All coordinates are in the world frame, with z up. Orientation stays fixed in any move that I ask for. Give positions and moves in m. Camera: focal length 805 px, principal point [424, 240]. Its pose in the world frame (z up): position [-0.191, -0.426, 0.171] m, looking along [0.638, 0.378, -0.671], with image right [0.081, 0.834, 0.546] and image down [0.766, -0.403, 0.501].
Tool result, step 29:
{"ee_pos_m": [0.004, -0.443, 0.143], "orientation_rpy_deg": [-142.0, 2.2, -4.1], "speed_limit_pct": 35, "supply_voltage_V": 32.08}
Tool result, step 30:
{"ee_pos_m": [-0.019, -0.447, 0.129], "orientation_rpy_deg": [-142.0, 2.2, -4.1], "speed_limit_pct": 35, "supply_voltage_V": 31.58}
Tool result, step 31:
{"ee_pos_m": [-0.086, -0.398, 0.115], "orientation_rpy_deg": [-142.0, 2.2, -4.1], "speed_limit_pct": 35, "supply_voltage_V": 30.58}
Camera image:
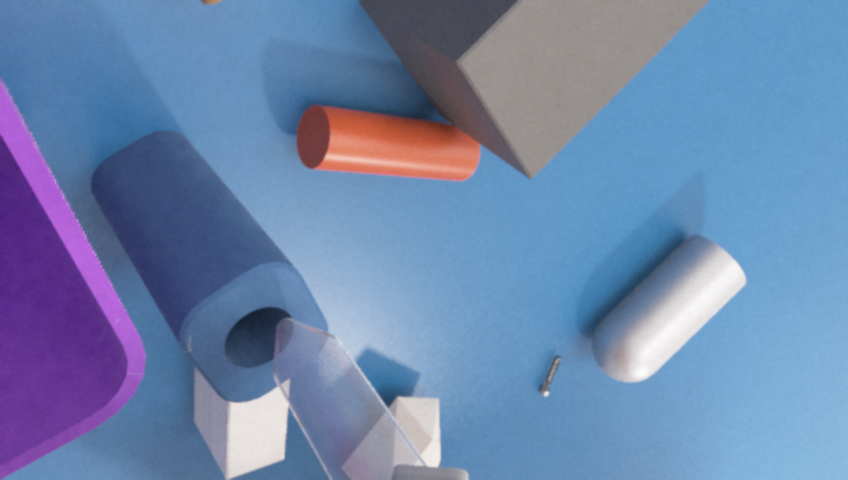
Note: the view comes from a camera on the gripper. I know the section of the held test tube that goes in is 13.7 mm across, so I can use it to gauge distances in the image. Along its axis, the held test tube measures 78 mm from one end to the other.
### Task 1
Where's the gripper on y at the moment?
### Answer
-0.398
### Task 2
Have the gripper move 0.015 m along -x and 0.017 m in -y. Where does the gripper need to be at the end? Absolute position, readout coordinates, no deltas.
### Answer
[-0.101, -0.415, 0.115]
